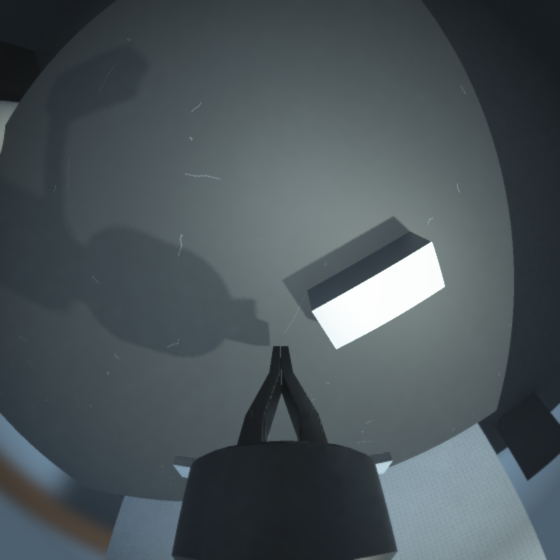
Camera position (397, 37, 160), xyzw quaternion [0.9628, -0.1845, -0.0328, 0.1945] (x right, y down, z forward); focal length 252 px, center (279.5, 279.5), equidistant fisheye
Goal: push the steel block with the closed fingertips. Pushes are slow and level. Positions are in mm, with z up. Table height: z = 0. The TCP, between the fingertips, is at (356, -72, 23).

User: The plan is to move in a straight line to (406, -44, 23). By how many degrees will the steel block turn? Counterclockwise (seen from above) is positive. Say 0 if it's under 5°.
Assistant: -16

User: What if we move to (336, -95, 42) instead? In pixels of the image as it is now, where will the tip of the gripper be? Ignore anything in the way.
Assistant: (266, 404)
